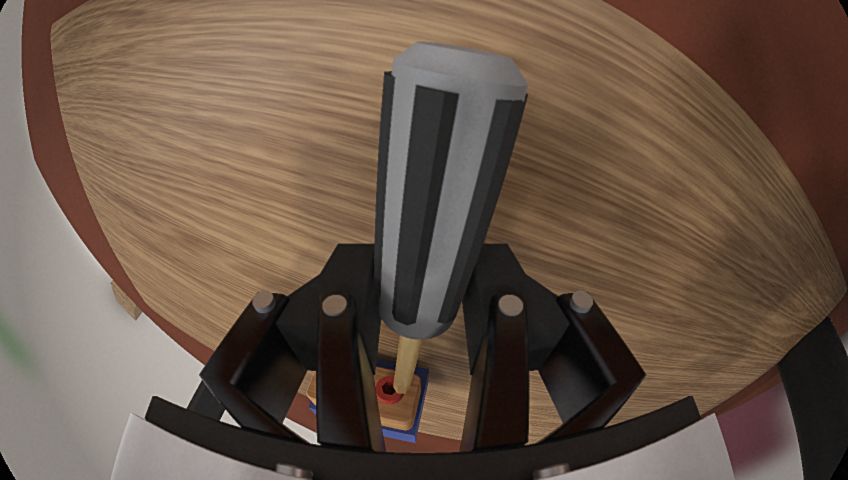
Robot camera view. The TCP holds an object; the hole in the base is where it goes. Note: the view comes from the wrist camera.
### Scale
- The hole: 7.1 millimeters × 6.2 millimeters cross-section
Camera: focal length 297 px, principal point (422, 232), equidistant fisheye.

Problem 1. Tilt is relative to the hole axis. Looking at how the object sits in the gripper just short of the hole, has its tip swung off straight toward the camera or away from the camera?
Its tip has swung 3° away from the camera.
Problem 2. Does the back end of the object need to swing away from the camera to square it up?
Yes
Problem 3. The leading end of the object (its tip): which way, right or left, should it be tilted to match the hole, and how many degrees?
Right, 7°
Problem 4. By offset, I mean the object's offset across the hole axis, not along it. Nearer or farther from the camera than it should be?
nearer
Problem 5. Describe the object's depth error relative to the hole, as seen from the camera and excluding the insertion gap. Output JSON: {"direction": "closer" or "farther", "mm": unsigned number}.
{"direction": "closer", "mm": 3}
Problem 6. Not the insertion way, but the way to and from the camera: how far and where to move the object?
3 mm farther from the camera
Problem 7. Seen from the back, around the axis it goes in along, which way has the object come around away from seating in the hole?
Counterclockwise
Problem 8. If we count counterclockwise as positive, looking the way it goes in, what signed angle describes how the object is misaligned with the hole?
11°
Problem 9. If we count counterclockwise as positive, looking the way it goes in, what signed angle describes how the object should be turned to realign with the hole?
-11°
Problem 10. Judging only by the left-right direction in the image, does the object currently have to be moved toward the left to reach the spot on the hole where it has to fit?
Yes
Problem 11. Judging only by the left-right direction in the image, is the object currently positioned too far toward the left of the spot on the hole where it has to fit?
No
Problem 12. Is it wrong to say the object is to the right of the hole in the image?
No
